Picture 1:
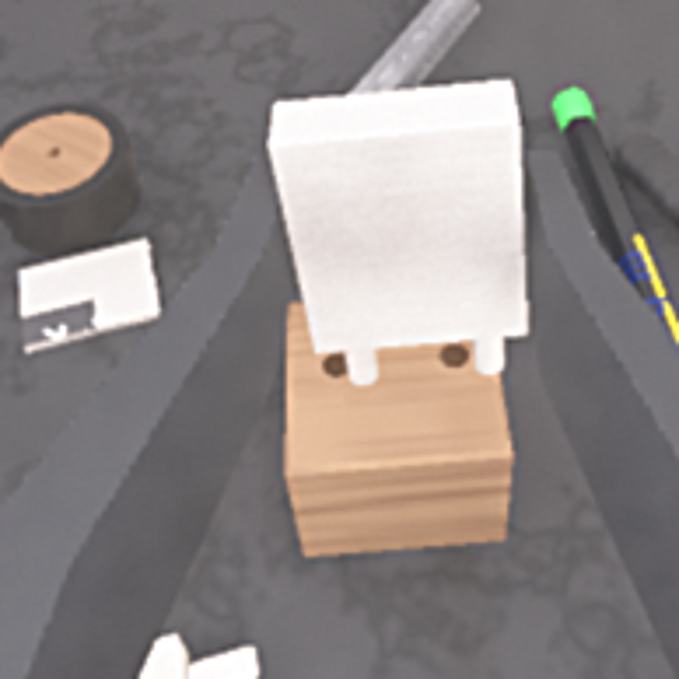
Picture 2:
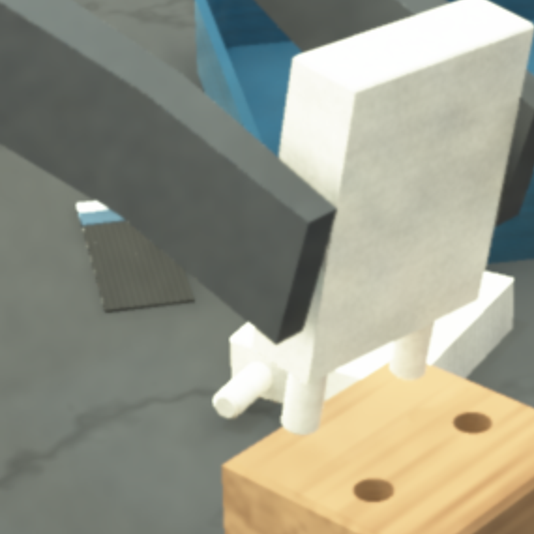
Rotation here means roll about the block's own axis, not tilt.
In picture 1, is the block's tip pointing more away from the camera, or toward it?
Away
